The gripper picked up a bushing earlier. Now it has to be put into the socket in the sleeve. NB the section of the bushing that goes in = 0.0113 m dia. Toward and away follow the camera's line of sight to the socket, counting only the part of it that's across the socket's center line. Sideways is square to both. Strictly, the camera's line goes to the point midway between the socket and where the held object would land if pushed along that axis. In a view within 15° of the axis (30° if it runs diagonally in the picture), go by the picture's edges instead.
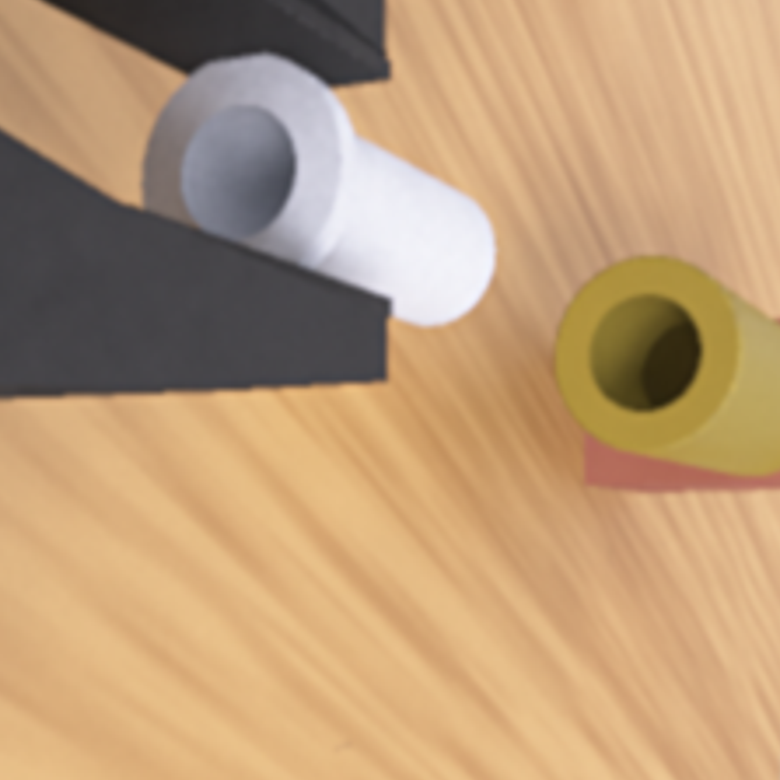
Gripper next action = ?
It's lined up and straight, so push it straight in.
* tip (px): (431, 256)
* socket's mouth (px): (644, 353)
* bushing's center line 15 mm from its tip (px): (342, 217)
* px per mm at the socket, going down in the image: 8.3
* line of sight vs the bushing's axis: 28°
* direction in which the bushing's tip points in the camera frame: [0.38, 0.01, 0.93]
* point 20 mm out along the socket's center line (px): (590, 329)
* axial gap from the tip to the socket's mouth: 6.14 cm
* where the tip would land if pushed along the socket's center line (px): (651, 353)
